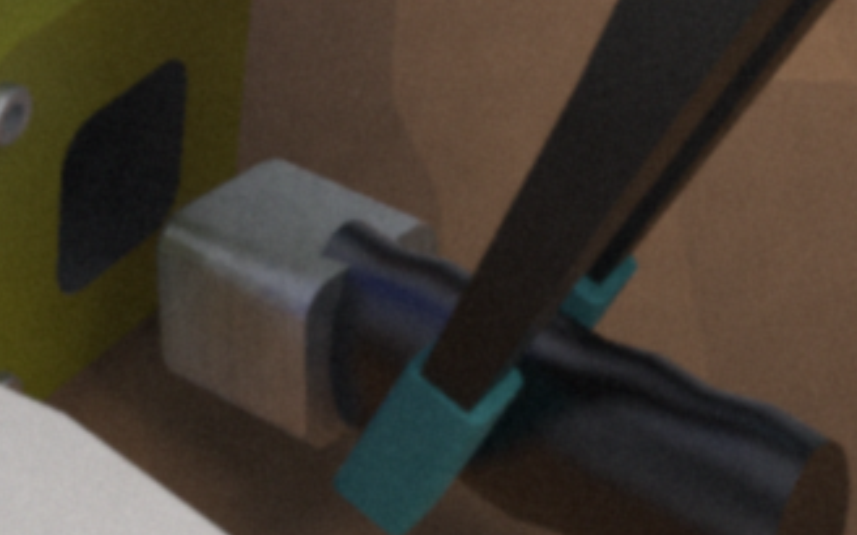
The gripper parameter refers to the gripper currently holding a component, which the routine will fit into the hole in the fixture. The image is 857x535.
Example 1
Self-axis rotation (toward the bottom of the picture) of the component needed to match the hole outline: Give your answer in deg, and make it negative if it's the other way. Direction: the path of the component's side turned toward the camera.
0.0
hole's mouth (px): [122, 177]
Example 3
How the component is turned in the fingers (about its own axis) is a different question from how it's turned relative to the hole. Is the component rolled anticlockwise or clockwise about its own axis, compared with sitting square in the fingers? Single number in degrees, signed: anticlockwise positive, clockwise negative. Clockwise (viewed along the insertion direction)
-0.6
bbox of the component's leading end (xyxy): [155, 151, 284, 375]
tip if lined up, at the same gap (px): [223, 223]
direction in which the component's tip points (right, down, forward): [-0.66, -0.36, 0.66]
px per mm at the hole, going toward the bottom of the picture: 11.0
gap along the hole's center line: 11 mm
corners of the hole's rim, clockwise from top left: [61, 135], [190, 43], [177, 214], [54, 311]
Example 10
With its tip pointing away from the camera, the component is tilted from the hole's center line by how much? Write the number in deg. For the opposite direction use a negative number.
11.4
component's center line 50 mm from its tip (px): [693, 491]
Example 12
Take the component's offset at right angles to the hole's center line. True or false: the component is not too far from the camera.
False
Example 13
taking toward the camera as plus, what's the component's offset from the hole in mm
-3 mm
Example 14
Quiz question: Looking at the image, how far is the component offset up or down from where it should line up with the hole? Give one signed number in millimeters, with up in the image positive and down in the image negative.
-3 mm
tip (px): [222, 263]
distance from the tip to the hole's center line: 5 mm
